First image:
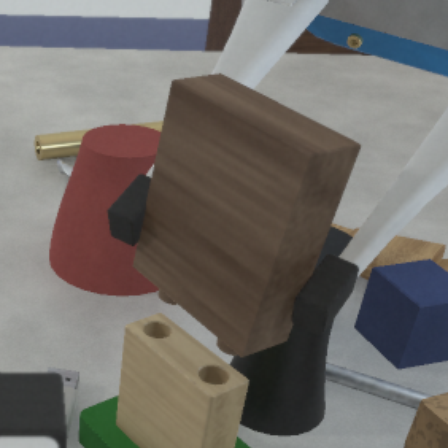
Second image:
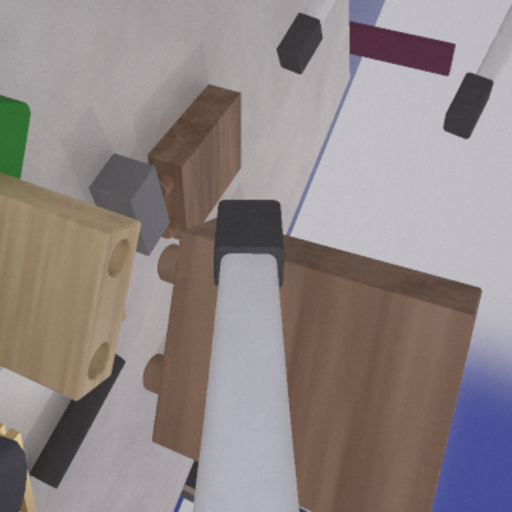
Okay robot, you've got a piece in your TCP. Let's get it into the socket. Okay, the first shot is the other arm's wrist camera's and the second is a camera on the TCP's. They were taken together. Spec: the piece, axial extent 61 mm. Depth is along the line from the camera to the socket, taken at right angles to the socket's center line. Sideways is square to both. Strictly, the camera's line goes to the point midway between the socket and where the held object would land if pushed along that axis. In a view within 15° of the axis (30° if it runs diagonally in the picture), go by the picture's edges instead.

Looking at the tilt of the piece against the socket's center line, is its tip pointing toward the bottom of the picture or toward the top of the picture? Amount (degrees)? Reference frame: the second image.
Down, 2°
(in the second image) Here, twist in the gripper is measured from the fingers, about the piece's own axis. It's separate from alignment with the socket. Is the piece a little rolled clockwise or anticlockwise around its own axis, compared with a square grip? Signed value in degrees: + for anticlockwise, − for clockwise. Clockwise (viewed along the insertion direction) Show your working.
Across its tip, its midline runs from (148, 386) to (168, 243)
Square in the fingers, that would run from (162, 373) to (154, 254)
So it's rolled about 19° clockwise
Final answer: -19
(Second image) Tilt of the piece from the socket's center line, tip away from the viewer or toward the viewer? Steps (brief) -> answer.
If it were straight, the piece would be seen about 69° from end-on
It's seen about 64° from end-on
Its back end leans 69 - 64 = 5° toward the viewer, so its tip points away from the viewer
Final answer: Away
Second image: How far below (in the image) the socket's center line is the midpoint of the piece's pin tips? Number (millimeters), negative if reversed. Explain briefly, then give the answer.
Tip at (158, 316), socket at (109, 310)
Gap along the axis ≈ 12.0 mm
Pushed straight in, it lands at (110, 297)
Its miss has a component of 12.1 px toward the top of the picture
Scale that way ≈ 4.73 px/mm
Offset = 12.1 / 4.73 = 2.6 mm
Final answer: -2.6
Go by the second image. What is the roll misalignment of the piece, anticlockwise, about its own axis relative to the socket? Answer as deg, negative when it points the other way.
0
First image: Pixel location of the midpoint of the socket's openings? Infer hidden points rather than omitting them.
(184, 351)
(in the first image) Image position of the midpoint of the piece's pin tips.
(199, 321)
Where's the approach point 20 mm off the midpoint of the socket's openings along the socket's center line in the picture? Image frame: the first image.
(193, 292)
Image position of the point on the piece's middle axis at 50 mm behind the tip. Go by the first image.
(248, 154)
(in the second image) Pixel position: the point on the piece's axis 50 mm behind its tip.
(390, 398)
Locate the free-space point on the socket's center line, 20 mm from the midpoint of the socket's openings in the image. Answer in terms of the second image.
(190, 343)
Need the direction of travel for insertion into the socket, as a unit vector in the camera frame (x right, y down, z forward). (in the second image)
[-0.91, -0.28, 0.31]
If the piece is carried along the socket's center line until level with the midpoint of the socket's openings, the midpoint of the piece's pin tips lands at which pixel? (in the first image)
(194, 356)
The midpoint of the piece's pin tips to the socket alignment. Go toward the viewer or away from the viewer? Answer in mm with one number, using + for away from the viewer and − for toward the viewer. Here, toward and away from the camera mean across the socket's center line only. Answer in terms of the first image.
+1.7
